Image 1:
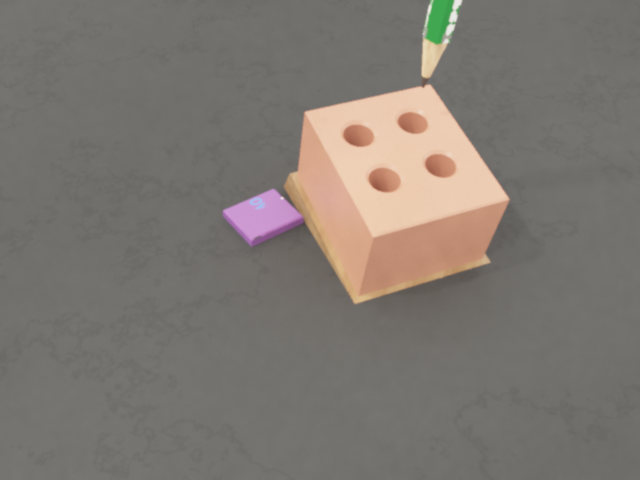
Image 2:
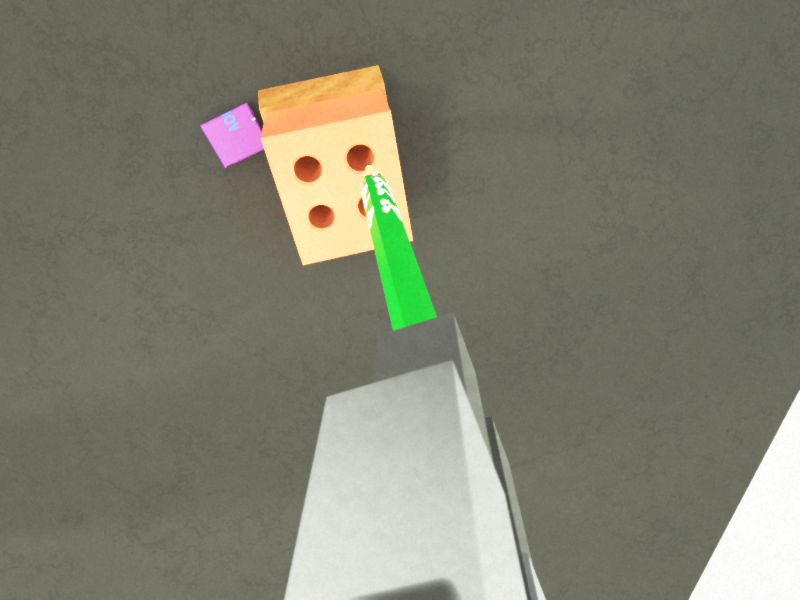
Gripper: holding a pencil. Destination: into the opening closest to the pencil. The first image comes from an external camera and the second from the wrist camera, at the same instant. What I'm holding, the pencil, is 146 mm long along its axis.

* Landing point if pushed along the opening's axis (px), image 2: (364, 151)
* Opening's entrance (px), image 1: (413, 120)
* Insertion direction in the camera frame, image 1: [-0.10, 0.60, 0.80]
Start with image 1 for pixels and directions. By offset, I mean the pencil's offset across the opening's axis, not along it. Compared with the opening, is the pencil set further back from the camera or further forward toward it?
Further back
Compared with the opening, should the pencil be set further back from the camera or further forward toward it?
Further forward
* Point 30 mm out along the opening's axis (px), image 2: (367, 186)
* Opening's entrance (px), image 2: (360, 159)
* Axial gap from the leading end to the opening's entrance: 14.3 mm
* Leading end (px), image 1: (422, 87)
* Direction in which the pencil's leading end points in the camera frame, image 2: [-0.16, -0.56, 0.81]
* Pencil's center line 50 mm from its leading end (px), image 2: (383, 215)
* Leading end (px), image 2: (367, 163)
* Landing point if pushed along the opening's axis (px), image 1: (415, 114)
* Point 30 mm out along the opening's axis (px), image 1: (429, 60)
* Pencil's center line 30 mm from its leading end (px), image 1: (440, 21)
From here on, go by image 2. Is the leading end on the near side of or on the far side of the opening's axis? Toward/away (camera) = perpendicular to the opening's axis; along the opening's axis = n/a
Near side
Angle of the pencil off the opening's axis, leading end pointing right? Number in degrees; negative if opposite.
-0.2
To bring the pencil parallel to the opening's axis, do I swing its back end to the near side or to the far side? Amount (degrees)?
Far side, 0.7 degrees
